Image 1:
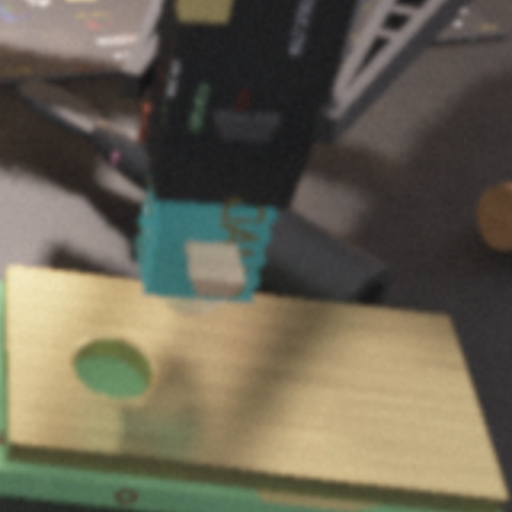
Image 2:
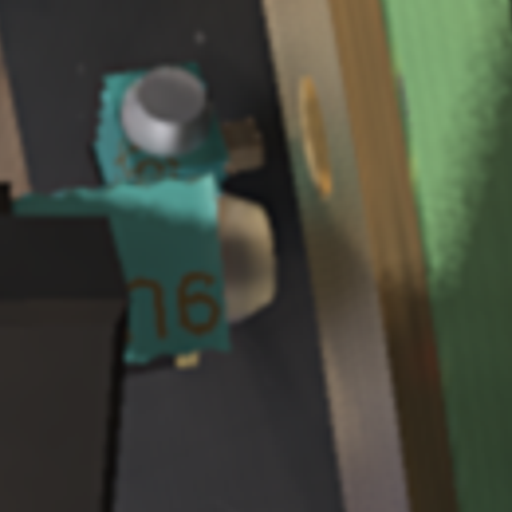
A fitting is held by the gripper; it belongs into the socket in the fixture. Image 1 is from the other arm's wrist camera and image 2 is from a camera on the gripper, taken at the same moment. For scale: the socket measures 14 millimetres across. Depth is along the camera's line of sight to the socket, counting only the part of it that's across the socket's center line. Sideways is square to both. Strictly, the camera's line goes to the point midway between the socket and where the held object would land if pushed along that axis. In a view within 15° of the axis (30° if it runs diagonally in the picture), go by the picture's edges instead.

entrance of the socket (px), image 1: (113, 365)
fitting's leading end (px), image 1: (187, 296)
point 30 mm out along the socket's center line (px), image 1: (153, 242)
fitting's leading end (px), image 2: (262, 254)
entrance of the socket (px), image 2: (314, 136)
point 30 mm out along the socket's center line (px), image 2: (55, 180)
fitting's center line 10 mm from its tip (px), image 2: (171, 264)
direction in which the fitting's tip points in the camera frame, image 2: [0.99, -0.10, 0.02]
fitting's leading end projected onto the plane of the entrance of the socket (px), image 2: (346, 239)
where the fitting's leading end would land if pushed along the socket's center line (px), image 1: (174, 332)
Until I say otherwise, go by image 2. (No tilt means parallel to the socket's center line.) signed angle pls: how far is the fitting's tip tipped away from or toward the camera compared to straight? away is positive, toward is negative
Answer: +4.1°
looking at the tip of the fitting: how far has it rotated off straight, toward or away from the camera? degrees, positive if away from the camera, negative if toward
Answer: +4.1°
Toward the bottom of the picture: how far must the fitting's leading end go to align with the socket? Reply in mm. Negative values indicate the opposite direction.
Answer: -11.9
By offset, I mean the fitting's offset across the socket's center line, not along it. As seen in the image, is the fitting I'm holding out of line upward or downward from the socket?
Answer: downward
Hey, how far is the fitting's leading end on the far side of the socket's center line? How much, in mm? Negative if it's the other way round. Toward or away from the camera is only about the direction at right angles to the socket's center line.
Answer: -9.3
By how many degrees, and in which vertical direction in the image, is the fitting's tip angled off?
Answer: 3.5° down
